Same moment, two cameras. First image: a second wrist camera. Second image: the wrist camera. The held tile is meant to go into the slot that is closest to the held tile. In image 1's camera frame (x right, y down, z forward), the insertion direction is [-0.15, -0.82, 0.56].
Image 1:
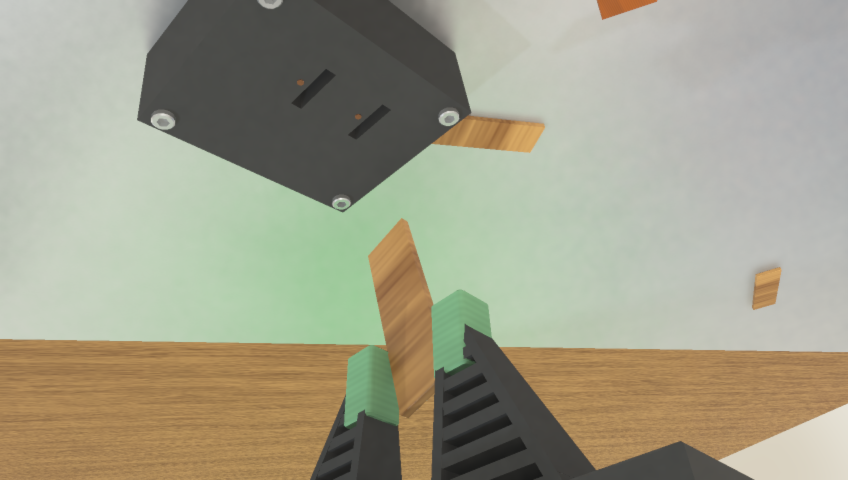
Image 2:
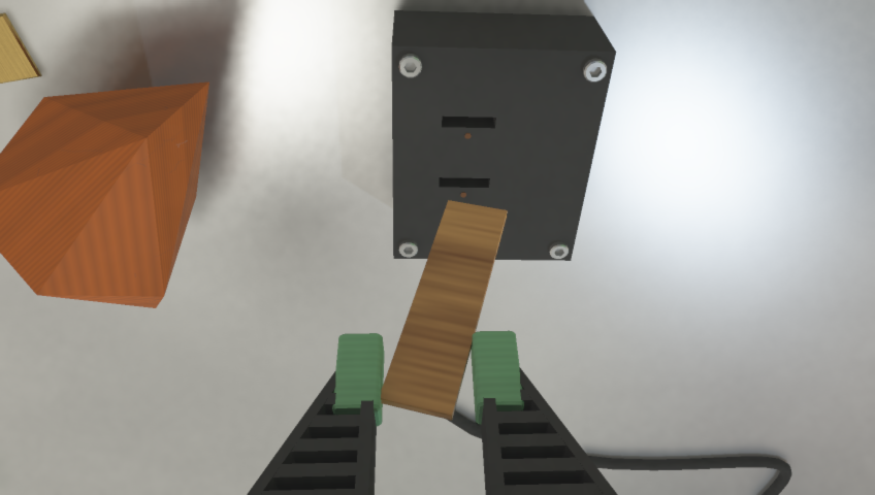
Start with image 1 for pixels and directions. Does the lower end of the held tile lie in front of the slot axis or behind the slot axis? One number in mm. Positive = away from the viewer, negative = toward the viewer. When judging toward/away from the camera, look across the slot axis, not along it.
-0.4
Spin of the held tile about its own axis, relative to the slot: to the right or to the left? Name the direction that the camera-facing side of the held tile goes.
Left
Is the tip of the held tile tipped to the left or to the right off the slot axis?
Left
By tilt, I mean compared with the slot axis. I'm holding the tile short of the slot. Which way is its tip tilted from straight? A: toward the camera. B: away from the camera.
B
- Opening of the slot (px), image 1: (369, 122)
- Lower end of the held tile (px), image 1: (387, 238)
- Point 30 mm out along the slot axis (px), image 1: (379, 194)
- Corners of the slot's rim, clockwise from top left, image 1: (347, 134), (382, 104), (391, 109), (356, 139)
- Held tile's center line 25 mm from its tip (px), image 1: (401, 295)
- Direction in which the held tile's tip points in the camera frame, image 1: [-0.19, -0.57, 0.80]
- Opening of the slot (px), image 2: (468, 122)
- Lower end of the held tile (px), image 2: (477, 207)
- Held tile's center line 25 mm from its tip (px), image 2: (453, 283)
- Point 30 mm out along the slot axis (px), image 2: (475, 173)
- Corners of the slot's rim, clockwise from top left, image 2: (442, 116), (496, 117), (495, 128), (441, 127)
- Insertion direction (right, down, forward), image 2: [-0.03, -0.63, 0.78]
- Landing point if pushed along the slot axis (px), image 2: (466, 122)
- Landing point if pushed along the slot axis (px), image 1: (370, 121)
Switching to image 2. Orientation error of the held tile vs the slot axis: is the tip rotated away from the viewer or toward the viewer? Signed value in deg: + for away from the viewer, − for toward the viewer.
-9
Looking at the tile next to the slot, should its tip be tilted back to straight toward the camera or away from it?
Its tip should be tilted back away from the camera.
